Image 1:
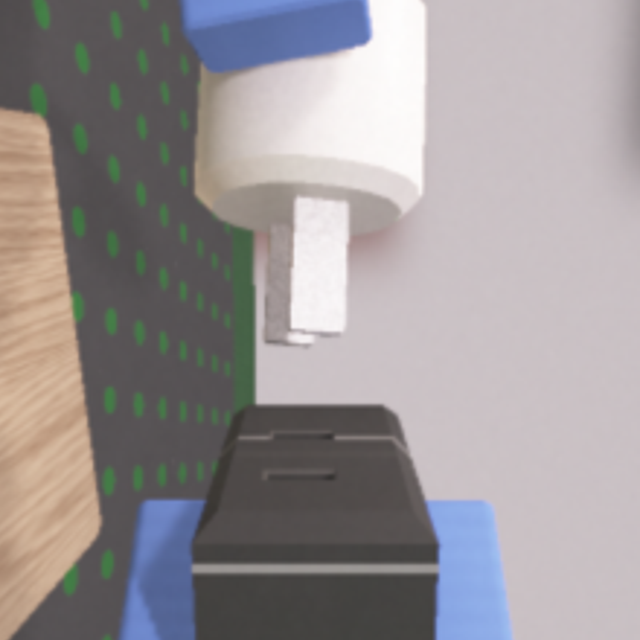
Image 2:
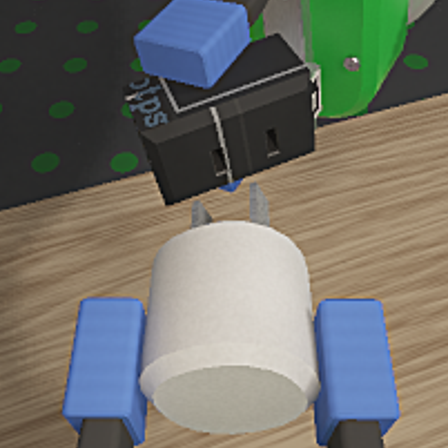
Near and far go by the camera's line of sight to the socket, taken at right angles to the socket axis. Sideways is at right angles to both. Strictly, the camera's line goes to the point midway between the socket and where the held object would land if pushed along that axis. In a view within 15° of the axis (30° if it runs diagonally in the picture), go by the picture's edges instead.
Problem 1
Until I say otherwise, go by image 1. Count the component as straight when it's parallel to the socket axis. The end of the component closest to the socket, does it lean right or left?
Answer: It leans left.

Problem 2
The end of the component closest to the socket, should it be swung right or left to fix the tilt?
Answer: It should be swung right.

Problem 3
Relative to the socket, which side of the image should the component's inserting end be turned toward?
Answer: Right

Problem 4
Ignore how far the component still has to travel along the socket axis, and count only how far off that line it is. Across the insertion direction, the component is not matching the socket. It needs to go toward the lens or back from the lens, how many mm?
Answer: Toward the lens, 8.1 mm.

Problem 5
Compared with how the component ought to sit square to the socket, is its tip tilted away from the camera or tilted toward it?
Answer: Toward it
